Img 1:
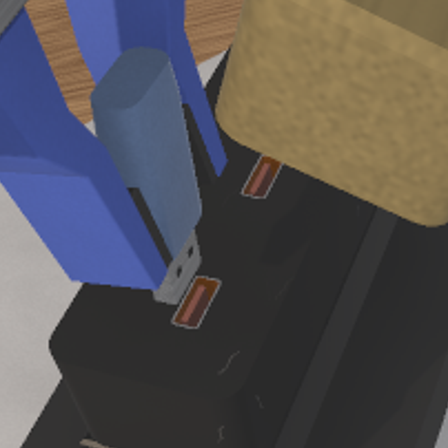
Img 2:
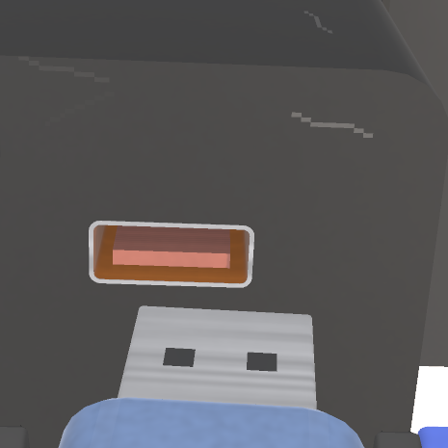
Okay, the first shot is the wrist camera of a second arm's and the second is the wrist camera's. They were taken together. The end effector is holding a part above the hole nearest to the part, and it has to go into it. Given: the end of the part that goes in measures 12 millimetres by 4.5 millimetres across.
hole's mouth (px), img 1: (196, 301)
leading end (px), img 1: (178, 281)
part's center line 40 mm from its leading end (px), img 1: (135, 98)
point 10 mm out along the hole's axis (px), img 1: (187, 268)
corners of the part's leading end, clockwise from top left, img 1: (180, 257), (202, 261), (177, 306), (154, 301)
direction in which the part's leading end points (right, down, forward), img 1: [0.01, 0.59, 0.81]
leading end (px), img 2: (224, 335)
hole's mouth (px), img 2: (171, 254)
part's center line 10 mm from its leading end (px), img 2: (215, 435)
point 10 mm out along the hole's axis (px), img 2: (164, 327)
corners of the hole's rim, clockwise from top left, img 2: (93, 224), (250, 229), (246, 283), (93, 278)
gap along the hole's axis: 11.0 mm
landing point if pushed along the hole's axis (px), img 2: (223, 254)
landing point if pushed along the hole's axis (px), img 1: (188, 317)
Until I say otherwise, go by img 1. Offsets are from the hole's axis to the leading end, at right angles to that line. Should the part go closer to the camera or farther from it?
Farther
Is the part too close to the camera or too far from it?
Too close
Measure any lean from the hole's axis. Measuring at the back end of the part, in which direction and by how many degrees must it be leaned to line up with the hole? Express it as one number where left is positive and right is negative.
+2°
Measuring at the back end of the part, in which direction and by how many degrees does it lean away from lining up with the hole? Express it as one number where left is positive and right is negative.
-2°
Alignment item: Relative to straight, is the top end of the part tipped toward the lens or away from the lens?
The top end is tipped 3° away from the lens.
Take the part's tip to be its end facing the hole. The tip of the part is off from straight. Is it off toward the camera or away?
toward
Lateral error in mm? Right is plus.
-2.3 mm
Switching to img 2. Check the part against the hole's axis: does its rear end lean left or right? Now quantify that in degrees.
left, 4°
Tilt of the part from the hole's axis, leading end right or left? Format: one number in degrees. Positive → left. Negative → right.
-4
